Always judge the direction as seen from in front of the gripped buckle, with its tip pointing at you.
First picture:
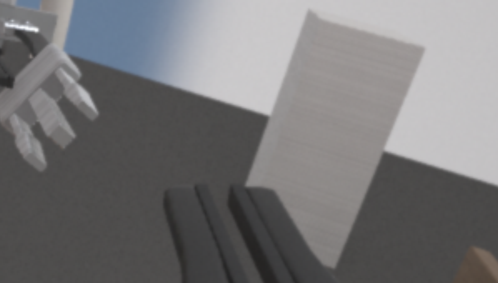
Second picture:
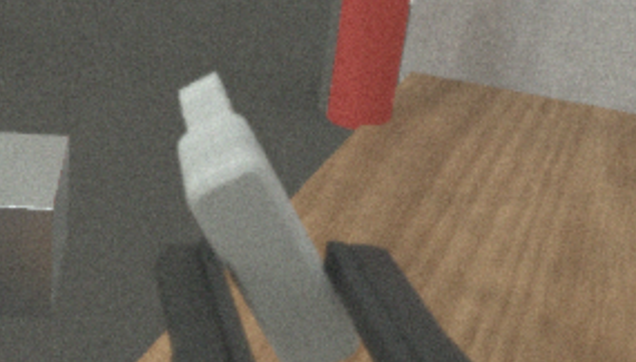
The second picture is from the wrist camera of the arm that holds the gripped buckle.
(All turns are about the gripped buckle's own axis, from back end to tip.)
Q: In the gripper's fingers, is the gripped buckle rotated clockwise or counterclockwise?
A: clockwise
